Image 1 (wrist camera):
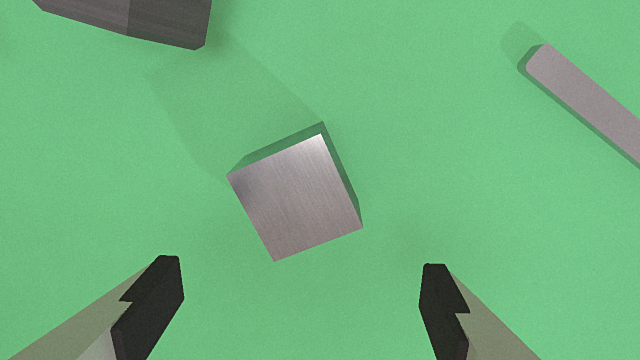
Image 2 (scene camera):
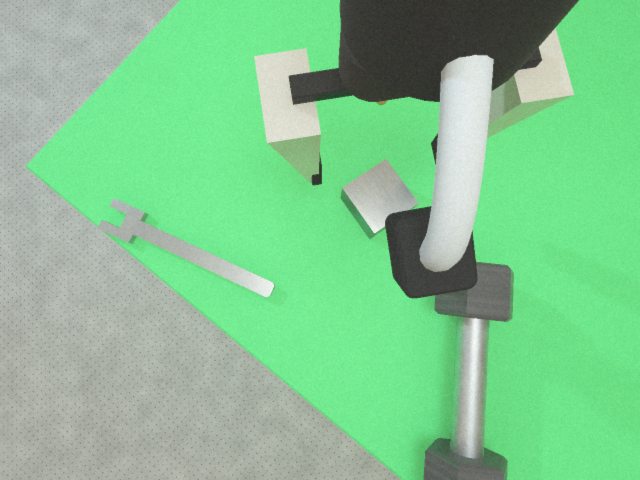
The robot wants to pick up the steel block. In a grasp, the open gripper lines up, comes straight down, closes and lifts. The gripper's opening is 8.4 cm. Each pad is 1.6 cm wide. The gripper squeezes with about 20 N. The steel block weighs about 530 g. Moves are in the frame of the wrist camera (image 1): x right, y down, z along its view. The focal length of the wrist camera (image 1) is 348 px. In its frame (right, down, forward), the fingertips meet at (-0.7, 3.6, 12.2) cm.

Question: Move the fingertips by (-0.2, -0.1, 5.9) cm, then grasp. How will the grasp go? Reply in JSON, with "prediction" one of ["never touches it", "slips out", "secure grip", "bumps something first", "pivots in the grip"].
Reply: {"prediction": "slips out"}

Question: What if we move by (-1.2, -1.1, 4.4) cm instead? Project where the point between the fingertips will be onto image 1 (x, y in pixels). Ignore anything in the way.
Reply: (281, 232)

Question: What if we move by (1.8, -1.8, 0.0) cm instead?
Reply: (350, 231)

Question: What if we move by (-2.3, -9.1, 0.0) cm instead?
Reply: (235, 24)

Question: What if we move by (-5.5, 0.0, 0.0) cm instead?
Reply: (142, 281)
